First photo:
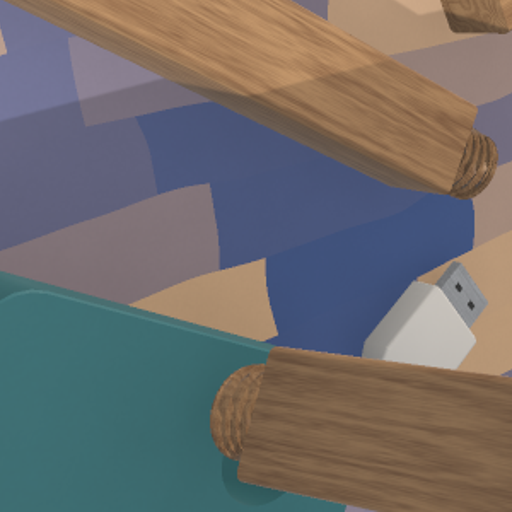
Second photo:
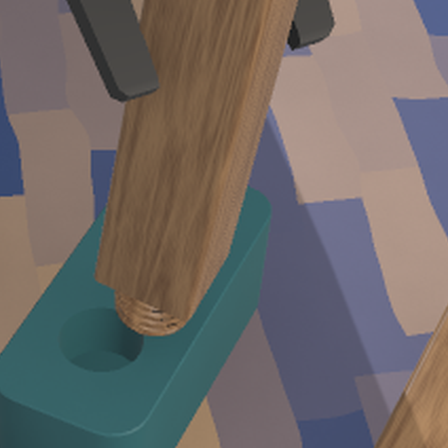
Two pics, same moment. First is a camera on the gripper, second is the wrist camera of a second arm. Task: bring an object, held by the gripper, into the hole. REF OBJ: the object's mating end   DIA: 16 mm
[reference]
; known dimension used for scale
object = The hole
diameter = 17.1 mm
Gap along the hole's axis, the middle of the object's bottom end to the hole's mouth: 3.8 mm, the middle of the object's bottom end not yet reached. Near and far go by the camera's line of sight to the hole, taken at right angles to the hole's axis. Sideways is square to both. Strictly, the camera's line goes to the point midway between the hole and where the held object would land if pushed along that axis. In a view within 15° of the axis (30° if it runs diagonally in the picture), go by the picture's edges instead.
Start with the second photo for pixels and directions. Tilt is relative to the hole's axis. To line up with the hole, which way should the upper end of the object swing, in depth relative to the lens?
Away from the lens
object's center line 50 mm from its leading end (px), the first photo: (480,452)
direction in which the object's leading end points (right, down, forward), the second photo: [-0.08, 0.52, 0.85]
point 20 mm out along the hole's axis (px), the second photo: (102,268)
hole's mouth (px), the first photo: (266,455)
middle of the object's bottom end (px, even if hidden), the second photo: (152,306)
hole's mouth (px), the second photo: (101,339)
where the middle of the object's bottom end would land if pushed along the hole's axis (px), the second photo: (151,318)

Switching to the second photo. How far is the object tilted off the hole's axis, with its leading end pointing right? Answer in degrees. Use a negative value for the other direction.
-5

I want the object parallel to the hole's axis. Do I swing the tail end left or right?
left
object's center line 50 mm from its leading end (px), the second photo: (192,130)
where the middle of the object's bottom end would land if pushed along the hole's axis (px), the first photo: (235,406)

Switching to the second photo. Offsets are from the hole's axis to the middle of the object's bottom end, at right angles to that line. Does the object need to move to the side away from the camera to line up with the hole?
No

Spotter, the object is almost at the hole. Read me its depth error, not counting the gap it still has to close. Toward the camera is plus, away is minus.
-6 mm
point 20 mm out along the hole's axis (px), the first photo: (338,487)
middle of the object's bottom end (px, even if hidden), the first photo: (248,412)

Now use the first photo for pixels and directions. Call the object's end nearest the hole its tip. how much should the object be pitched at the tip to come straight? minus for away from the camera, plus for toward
-2°
